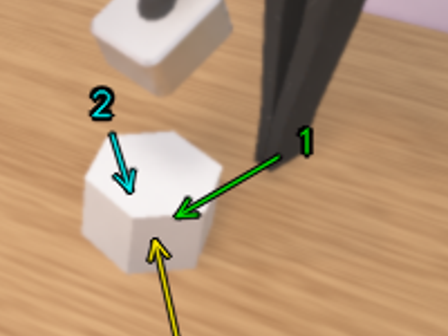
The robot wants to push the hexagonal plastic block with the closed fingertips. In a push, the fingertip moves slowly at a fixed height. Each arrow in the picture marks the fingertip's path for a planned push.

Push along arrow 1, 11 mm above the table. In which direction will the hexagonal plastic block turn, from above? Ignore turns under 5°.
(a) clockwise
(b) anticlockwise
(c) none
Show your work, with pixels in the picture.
The push goes from [278, 157] to [177, 216].
In the picture, it goes mostly left.
The center of mass is at [150, 200]. Projected to the push's height, it's at [149, 210].
The push's line passes below the center of mass.
Pushing left, below the center of mass, turns it clockwise.
Answer: a
